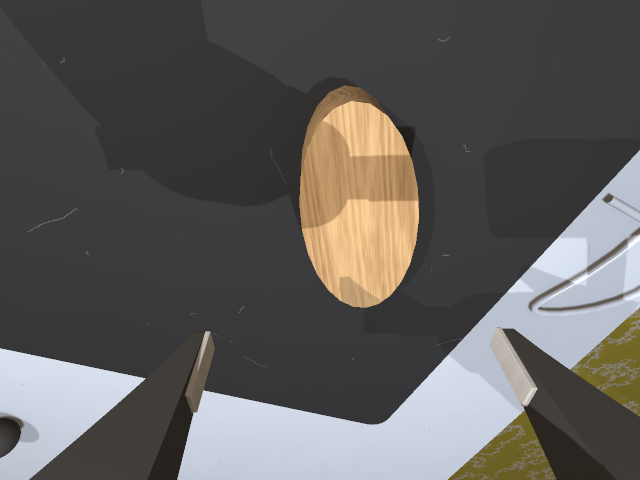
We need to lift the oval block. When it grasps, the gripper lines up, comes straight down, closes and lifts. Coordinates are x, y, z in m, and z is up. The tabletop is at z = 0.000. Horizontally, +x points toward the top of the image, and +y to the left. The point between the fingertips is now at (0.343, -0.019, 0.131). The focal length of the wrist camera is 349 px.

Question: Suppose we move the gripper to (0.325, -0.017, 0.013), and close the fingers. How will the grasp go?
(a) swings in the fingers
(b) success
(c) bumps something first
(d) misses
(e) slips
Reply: c

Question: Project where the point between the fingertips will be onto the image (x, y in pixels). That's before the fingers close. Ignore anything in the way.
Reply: (329, 208)

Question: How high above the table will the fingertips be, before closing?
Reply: 0.013 m

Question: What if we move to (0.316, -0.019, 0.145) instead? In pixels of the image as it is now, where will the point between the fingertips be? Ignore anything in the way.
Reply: (353, 428)

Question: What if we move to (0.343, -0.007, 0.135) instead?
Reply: (318, 349)

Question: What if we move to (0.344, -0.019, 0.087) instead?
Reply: (343, 254)

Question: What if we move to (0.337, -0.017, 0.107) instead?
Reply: (343, 299)

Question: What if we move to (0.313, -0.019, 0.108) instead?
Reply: (344, 345)

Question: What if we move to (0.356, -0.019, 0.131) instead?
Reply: (356, 308)

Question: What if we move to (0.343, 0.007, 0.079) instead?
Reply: (283, 245)

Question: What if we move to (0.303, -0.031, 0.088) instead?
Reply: (366, 323)
